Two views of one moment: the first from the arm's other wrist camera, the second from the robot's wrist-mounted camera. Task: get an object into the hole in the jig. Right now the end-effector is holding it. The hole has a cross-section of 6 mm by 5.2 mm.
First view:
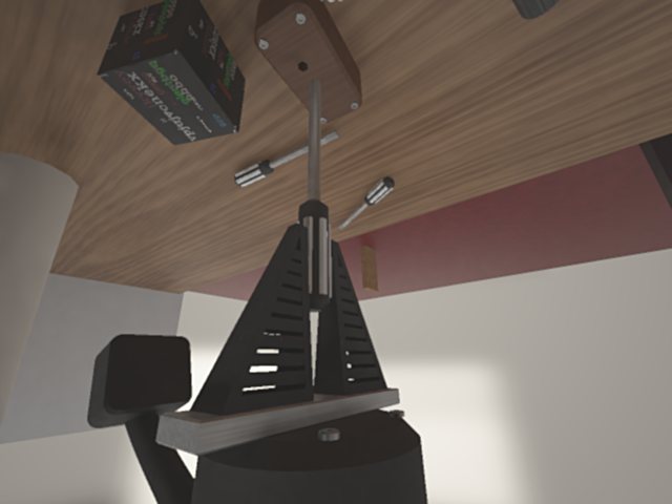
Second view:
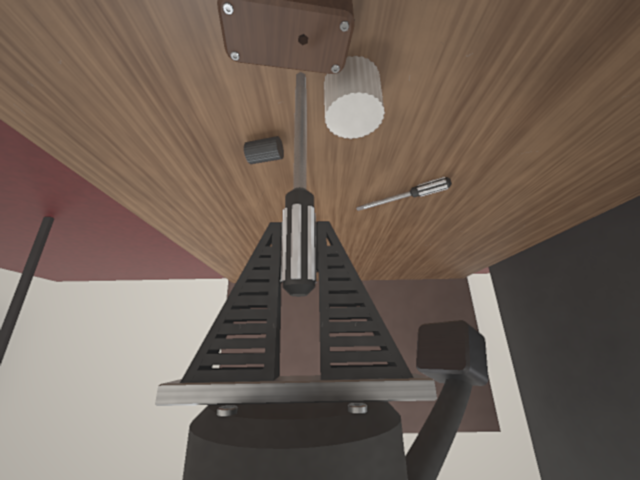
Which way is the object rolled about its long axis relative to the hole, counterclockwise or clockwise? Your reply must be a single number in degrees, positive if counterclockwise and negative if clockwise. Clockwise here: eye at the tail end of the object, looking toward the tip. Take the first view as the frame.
9
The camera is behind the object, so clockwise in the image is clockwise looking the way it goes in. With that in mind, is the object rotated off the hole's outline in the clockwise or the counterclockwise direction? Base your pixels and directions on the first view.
It's rotated off in the counterclockwise direction.
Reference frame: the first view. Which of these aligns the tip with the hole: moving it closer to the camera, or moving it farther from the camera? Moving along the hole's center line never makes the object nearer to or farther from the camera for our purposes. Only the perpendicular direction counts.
Farther
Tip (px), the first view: (315, 83)
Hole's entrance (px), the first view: (302, 66)
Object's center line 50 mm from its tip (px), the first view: (314, 165)
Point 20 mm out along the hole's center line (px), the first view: (302, 94)
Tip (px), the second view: (300, 76)
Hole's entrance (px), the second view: (303, 39)
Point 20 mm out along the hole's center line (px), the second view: (303, 66)
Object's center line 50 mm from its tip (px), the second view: (300, 154)
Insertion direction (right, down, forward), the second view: [-0.02, -0.93, 0.36]
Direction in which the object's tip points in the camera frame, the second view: [-0.02, -0.93, 0.36]
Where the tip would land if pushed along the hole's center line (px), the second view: (301, 54)
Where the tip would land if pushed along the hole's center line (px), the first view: (315, 60)
